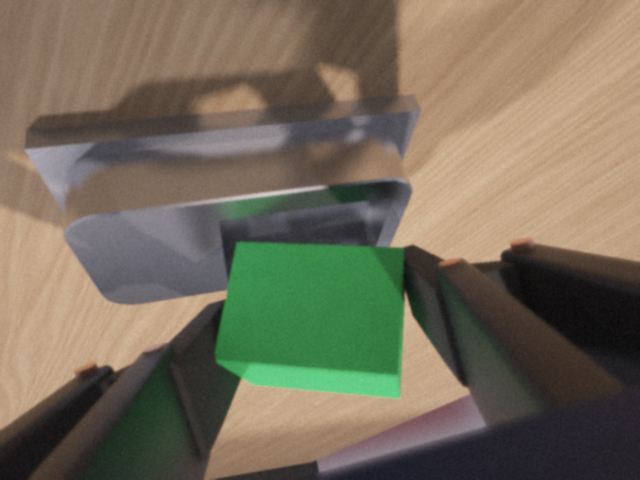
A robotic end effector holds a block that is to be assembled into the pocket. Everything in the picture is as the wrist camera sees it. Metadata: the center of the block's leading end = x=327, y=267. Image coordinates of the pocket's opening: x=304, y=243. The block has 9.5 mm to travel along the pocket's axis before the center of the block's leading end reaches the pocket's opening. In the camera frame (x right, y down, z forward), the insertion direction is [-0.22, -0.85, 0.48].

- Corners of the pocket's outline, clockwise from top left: x=218, y=220, x=394, y=197, x=370, y=261, x=227, y=283
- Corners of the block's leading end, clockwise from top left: x=239, y=241, x=401, y=247, x=403, y=290, x=269, y=283
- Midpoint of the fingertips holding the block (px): x=319, y=307
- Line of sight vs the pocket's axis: 61°
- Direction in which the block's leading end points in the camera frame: [0.11, -0.90, 0.41]
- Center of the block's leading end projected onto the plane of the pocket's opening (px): x=320, y=241
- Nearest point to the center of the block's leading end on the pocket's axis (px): x=311, y=270
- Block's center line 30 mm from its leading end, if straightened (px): x=352, y=362

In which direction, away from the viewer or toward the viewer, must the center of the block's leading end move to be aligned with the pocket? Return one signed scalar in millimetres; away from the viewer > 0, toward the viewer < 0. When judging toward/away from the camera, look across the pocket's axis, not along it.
-1.0

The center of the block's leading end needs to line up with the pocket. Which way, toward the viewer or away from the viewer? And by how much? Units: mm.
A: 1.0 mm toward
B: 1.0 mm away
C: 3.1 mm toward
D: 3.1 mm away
A

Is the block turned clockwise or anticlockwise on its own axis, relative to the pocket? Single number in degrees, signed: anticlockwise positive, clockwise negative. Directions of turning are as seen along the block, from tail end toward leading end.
15

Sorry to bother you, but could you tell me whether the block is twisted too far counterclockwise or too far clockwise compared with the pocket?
Counterclockwise

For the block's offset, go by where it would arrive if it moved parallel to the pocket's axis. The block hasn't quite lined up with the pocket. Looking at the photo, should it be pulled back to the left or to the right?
It should be pulled back to the left.

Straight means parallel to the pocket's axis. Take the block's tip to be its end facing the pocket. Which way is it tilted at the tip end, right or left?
right

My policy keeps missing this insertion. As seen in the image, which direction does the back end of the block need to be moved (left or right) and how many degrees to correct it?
Right, 20 degrees

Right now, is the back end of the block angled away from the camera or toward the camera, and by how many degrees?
Away from the camera, 3 degrees

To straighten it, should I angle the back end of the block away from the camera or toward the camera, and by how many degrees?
Toward the camera, 3 degrees
